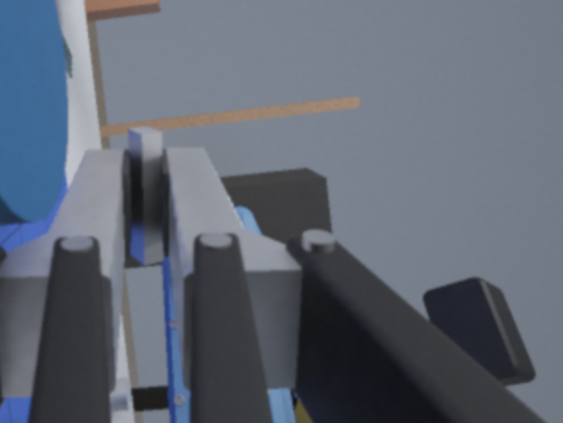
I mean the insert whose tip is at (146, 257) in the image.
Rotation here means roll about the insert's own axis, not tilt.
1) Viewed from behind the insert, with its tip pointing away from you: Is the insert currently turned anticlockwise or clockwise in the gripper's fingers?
Anticlockwise
